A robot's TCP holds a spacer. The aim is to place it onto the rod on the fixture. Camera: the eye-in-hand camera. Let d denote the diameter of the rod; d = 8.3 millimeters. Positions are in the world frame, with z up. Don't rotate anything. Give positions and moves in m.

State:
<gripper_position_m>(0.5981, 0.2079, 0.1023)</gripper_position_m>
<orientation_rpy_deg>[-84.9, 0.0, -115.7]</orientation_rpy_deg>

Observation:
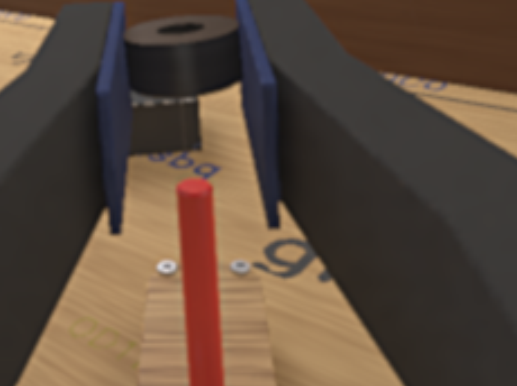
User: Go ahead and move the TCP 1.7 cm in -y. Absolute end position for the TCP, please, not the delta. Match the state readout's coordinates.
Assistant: (0.5981, 0.1909, 0.1023)
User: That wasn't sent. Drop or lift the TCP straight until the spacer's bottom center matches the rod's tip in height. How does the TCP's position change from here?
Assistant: (0.0000, 0.0000, -0.0325)
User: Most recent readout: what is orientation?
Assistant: [-84.9, 0.0, -115.7]
